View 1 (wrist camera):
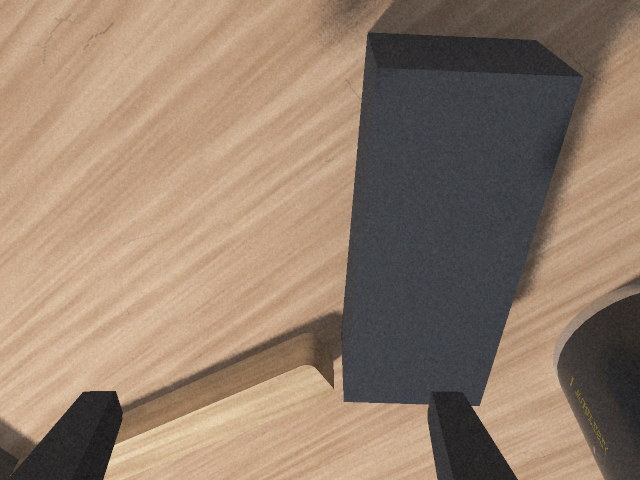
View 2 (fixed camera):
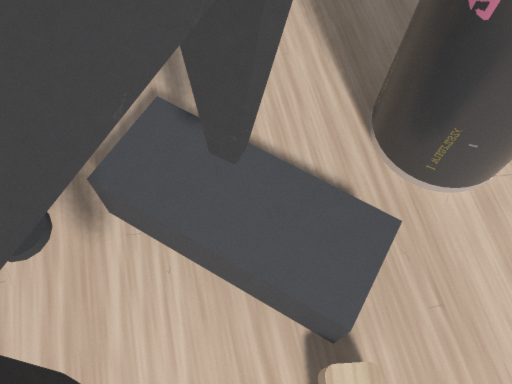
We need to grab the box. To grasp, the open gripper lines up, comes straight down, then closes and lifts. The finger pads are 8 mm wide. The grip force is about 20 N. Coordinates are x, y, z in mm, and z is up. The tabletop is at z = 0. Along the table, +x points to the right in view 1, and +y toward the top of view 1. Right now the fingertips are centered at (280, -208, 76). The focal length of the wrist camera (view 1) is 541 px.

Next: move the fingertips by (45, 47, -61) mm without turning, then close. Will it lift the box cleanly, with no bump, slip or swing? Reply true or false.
true

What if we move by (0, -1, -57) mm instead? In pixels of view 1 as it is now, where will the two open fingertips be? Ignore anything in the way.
(181, 246) and (396, 246)

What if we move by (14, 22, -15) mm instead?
(186, 273) and (496, 273)

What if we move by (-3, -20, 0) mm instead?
(124, 461) and (405, 461)

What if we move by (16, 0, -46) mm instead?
(231, 266) and (461, 266)

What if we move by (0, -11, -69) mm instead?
(193, 250) and (390, 250)

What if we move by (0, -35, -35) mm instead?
(179, 384) and (394, 385)

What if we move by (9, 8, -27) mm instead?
(185, 287) and (451, 287)

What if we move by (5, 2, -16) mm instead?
(161, 339) and (439, 340)
